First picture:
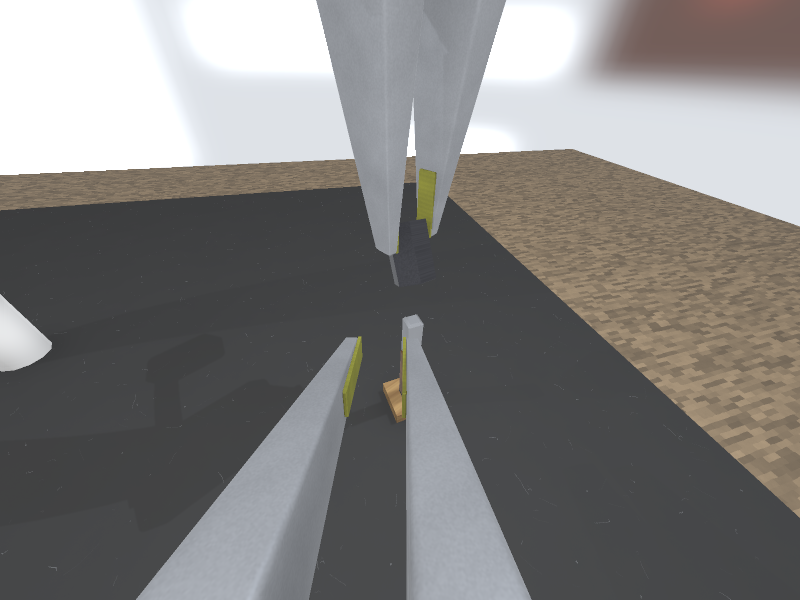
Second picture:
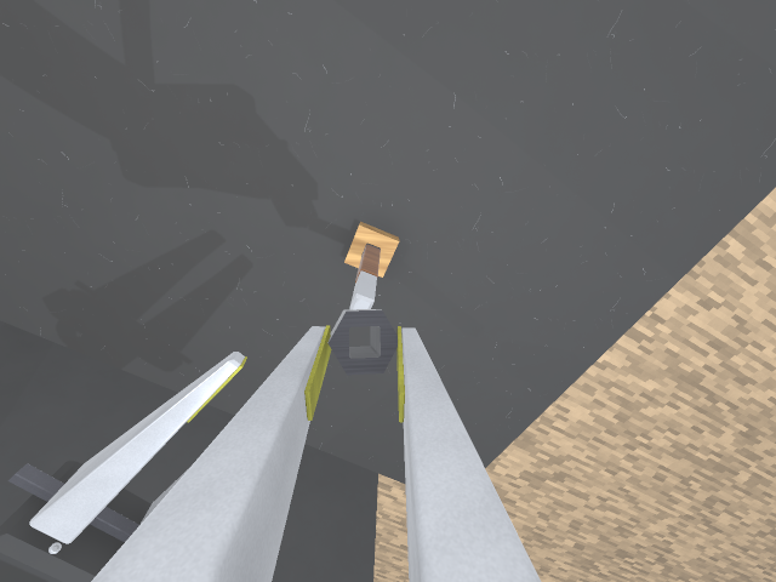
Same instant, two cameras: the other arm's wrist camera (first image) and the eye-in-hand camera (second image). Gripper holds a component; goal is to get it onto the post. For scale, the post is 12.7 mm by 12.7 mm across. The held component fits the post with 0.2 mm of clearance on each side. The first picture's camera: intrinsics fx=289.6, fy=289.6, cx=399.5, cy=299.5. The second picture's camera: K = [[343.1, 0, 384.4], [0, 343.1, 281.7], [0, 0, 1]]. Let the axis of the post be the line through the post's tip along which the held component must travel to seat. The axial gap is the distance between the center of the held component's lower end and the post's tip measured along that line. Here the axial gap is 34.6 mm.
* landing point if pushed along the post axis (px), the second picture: (363, 303)
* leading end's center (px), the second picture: (358, 334)
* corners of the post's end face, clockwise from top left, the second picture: (356, 296), (372, 302), (366, 315), (350, 310)
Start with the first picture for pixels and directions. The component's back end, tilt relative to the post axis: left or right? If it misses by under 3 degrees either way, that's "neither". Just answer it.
left
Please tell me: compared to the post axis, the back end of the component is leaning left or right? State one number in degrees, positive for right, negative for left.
-14.9
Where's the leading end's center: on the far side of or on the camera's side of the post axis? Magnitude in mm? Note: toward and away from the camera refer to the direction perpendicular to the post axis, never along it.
far side, 2.2 mm
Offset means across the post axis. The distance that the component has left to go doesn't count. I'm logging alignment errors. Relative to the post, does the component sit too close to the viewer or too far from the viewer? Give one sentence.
It sits too far from the viewer.
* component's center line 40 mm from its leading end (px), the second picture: (364, 342)
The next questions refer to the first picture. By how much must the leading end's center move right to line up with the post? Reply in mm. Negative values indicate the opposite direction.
+0.7
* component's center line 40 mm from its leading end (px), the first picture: (404, 224)
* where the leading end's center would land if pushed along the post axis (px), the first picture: (412, 317)
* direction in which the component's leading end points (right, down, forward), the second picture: [-0.14, 0.07, 0.99]
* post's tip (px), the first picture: (413, 319)
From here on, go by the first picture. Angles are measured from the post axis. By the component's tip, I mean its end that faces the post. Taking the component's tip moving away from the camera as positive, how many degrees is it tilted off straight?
-26.4°
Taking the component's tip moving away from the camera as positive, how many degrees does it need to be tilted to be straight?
26.4°
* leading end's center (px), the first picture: (415, 281)
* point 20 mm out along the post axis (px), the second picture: (358, 323)
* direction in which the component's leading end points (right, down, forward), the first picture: [0.20, 0.96, 0.21]
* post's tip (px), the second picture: (361, 306)
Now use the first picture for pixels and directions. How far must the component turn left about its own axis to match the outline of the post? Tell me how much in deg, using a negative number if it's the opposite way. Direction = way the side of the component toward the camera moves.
+22.2
